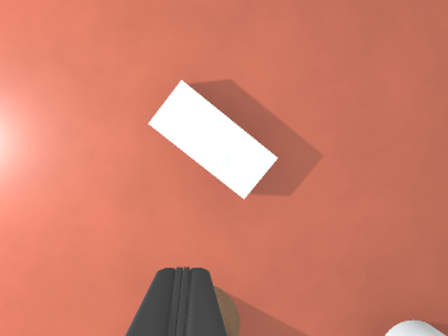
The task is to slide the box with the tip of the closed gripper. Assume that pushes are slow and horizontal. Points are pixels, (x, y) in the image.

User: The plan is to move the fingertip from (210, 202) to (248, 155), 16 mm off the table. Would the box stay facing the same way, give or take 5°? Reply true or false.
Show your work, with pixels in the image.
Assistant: In the image, it goes mostly up.
The center of mass is at (213, 140).
The push's line passes right of the center of mass.
Pushing up, right of the center of mass, turns it counterclockwise.
Answer: false
